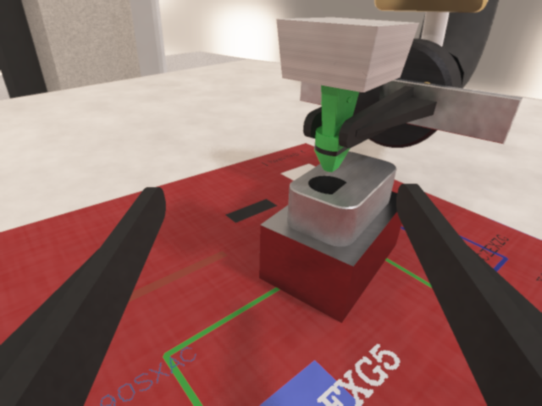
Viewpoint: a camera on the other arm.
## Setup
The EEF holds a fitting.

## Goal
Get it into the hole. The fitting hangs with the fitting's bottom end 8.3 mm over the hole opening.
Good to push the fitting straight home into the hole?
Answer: Yes. It's lined up and straight, so guide it straight in.
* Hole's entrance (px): (328, 184)
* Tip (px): (330, 168)
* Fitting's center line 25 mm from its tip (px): (338, 116)
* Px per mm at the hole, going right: 2.1
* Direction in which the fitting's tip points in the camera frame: [-0.03, 0.86, 0.51]
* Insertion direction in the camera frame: [-0.04, 0.86, 0.51]
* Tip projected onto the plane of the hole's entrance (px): (328, 184)
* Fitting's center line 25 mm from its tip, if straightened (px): (338, 116)
